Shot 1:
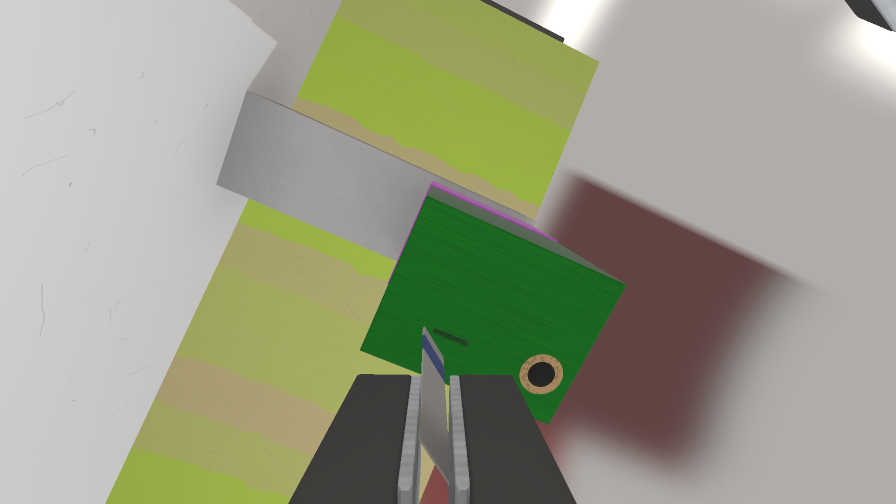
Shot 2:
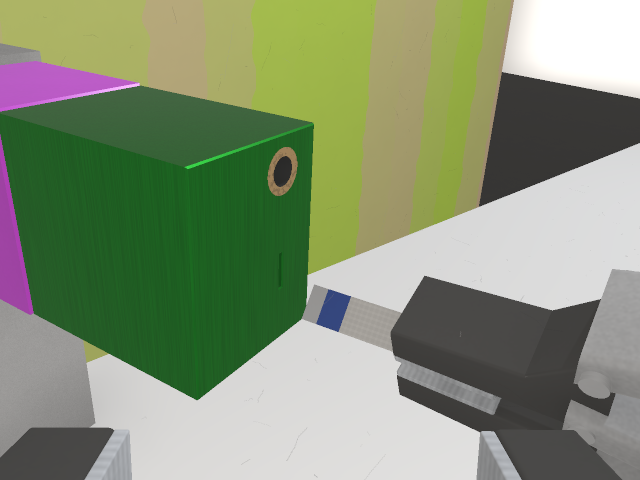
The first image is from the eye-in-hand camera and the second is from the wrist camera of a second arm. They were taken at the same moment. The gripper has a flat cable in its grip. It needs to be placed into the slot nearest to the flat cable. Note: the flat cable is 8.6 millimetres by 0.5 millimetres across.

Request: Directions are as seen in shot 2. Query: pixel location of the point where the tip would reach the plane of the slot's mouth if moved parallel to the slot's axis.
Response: (278, 290)
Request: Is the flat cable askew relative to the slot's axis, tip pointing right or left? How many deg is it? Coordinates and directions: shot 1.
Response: 1° left
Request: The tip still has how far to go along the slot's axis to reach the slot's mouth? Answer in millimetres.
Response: 9 mm
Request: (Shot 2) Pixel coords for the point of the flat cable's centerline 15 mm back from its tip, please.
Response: (364, 320)
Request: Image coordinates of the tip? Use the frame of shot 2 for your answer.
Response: (308, 301)
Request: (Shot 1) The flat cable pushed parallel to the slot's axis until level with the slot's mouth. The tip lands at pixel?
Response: (433, 326)
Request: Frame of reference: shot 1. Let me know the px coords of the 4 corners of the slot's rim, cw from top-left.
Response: (434, 328), (469, 342), (467, 346), (432, 332)
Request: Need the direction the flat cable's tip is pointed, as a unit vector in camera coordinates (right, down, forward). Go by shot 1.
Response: [-0.04, -0.23, 0.97]
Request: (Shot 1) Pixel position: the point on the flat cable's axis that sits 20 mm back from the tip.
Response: (434, 396)
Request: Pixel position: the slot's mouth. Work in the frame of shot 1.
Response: (451, 337)
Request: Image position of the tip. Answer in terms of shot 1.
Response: (433, 342)
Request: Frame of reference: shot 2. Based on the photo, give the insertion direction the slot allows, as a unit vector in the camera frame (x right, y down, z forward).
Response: [-0.84, -0.27, 0.47]
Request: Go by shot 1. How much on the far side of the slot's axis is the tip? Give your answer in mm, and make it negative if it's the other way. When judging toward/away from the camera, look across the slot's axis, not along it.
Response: -3
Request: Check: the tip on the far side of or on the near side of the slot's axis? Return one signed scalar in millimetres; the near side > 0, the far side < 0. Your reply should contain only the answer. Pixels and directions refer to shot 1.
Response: 3
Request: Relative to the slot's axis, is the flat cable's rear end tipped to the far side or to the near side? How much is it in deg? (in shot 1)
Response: 1° to the far side
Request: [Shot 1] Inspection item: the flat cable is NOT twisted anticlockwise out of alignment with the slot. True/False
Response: True
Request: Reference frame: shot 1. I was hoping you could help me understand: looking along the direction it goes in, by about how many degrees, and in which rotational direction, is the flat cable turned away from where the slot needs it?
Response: 38° clockwise
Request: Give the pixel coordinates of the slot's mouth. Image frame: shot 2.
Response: (280, 270)
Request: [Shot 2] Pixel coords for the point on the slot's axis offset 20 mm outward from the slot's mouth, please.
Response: (352, 296)
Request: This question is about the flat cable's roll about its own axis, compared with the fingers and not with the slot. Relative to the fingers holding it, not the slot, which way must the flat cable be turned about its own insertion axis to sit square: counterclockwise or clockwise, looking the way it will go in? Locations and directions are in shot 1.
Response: Clockwise
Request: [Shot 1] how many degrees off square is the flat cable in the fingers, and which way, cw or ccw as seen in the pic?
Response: 29° ccw
